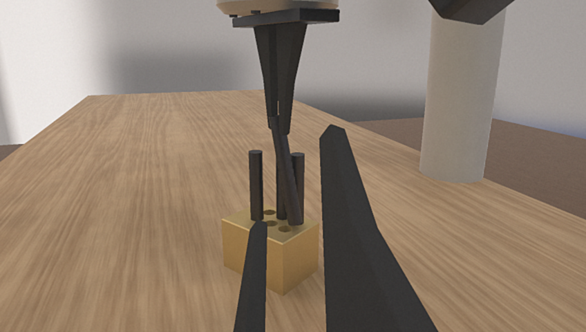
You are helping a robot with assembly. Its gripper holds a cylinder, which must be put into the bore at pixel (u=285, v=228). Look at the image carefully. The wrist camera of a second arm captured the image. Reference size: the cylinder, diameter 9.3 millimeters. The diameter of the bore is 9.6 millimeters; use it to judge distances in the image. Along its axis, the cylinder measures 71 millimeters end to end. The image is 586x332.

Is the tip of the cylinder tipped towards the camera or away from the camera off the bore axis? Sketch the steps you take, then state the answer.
If it were straight, the cylinder would be seen about 64° from end-on
It's seen about 69° from end-on
Its back end leans 69 - 64 = 5° away from the camera, so its tip points towards the camera
Answer: Towards
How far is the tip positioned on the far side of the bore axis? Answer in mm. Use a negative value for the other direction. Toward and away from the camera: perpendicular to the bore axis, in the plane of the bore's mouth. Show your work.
Tip at (295, 222), bore at (285, 228)
Gap along the axis ≈ 4.8 mm
Pushed straight in, it lands at (295, 229)
Its miss has a component of 0.7 px towards the camera
Scale that way ≈ 0.7 px/mm
Offset = 0.7 / 0.7 = 1.0 mm
Answer: -1.0
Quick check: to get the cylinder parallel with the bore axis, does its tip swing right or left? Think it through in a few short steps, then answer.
Tip at (295, 222)
50 mm back along its center line: (282, 148)
If it were straight, that would be at (295, 149)
The difference has a component of 13.6 px left
At about 1.61 px/mm, that's 13.6 / 1.61 = 8.4 mm
Its back end leans asin(8.4 / 50) = 10° that way, so its tip points right
Answer: Left
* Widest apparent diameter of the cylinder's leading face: 14 px
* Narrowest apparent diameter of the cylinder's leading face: 5 px
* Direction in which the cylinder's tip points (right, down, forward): [0.17, 0.96, 0.22]
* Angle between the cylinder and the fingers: 11°
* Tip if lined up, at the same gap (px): (285, 222)
